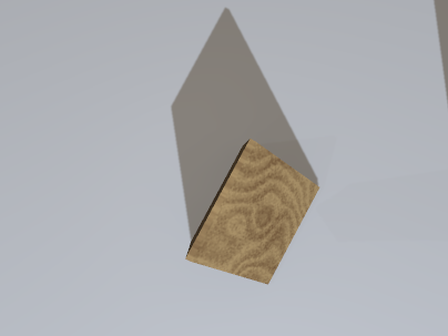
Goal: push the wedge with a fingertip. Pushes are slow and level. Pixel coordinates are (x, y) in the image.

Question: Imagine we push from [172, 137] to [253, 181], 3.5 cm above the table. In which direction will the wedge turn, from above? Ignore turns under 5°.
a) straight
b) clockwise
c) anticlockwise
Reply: b
